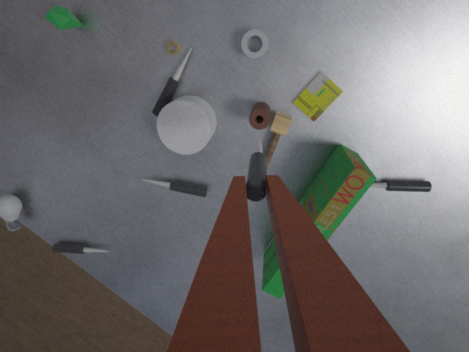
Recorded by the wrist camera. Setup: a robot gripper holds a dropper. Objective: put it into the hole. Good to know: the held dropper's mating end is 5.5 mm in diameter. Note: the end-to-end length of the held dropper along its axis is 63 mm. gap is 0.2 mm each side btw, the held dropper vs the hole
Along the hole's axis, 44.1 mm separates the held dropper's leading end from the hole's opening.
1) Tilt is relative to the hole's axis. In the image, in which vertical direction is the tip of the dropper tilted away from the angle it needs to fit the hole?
Up
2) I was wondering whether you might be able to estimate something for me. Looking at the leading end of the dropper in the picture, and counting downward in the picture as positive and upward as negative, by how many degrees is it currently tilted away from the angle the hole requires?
-6°
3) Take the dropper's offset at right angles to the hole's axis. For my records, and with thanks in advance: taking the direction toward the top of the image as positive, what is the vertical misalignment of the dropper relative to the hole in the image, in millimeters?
-2 mm
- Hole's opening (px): [259, 119]
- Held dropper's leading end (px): [259, 139]
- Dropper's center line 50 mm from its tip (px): [256, 179]
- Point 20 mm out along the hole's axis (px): [257, 125]
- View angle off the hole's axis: 13°
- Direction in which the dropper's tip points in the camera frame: [0.10, -0.49, 0.87]
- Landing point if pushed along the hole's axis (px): [262, 122]
